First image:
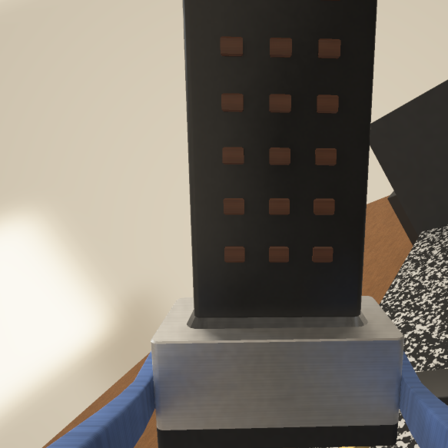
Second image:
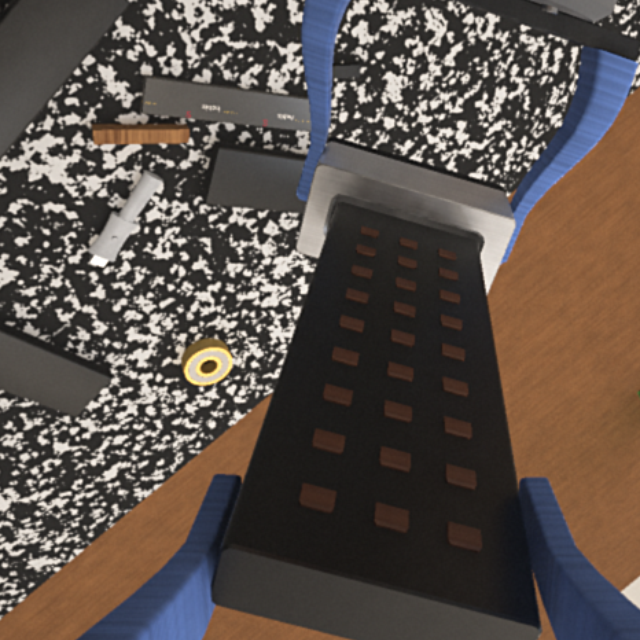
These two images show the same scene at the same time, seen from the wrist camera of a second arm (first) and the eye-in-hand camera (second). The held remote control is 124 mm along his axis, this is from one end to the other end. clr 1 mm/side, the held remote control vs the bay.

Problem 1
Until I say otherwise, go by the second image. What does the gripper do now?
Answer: It's lined up and straight, so slide it straight in.

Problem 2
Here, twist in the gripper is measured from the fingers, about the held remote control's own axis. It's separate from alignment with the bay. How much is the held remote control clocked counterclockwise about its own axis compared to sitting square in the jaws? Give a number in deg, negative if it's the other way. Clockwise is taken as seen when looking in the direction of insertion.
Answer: -15.8

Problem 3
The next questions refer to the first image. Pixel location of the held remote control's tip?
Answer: (277, 308)

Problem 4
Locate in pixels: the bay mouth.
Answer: (277, 315)

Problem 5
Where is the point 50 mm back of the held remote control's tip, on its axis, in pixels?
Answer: (279, 120)

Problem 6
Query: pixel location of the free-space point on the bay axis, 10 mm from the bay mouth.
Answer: (277, 280)

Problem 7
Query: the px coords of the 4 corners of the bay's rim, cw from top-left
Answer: (198, 306), (353, 304), (366, 325), (188, 327)

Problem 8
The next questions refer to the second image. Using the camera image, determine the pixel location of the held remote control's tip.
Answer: (403, 238)

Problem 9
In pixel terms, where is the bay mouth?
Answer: (403, 236)

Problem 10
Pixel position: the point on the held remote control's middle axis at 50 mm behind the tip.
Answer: (396, 326)

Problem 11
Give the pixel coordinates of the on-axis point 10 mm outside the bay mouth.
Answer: (402, 250)

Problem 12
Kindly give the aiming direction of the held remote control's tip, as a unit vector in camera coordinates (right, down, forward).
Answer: [0.08, -0.45, 0.89]

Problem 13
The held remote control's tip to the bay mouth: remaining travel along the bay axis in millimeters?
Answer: 1.9 mm

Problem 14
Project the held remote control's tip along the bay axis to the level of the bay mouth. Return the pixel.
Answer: (403, 236)

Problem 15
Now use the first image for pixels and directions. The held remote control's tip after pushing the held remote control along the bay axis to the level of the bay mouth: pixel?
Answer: (277, 315)
